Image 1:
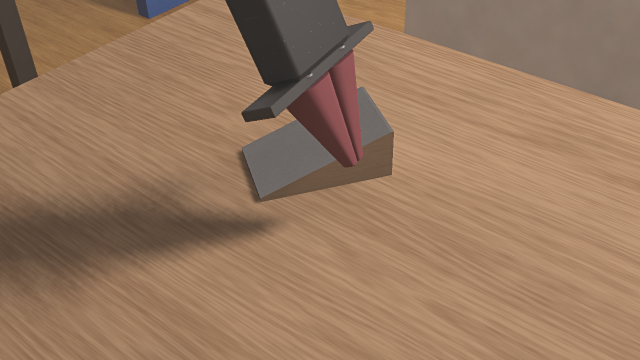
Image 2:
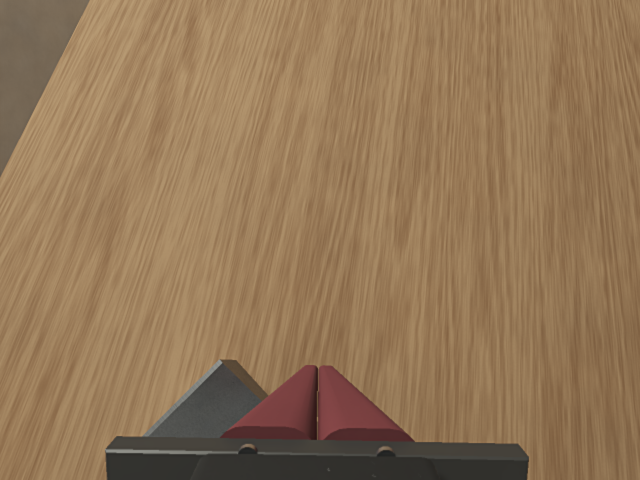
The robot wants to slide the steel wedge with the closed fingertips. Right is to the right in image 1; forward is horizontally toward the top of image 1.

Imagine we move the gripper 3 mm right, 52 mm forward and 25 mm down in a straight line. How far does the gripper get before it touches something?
About 27 mm
